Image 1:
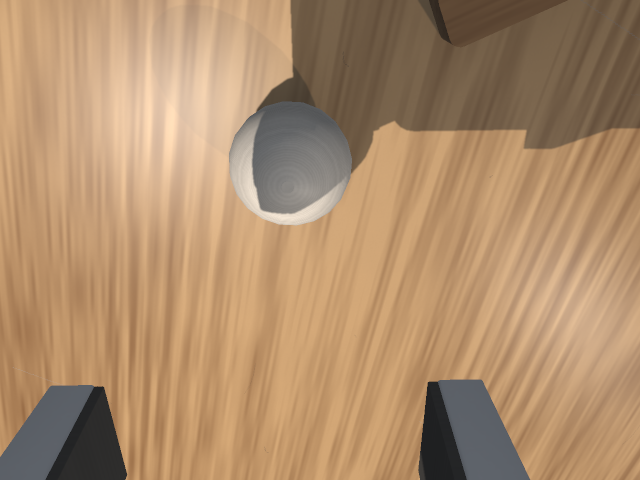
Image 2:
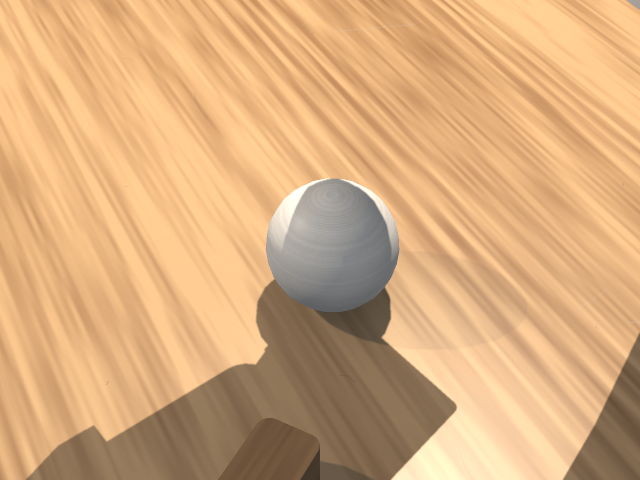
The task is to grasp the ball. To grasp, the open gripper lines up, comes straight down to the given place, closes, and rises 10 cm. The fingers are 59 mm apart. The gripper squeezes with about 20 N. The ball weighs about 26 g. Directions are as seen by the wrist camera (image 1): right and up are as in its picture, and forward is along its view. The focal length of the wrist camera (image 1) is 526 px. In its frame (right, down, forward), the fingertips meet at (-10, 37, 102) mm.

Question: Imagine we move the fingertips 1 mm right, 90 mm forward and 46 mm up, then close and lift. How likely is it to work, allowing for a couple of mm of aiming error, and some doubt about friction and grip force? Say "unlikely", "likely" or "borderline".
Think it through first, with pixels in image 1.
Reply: Open fingertips: (215, 215) and (376, 213)
Their height above the table: 26 mm
Way in: clear.
The fingers overlap it by 16 mm from their tips.
Width at the pads: 39 mm
Once gripped, the pads press on it about 20° from head-on.
Weight: about 26 g
Center of mass: (290, 164), 13 mm horizontally from the middle of where it's gripped
The pads can hold that.
Answer: likely

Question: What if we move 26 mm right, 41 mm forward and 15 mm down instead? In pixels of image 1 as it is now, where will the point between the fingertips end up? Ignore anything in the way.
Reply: (381, 430)

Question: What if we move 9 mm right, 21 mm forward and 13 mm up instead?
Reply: (317, 341)

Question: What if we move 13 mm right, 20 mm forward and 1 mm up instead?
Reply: (334, 392)
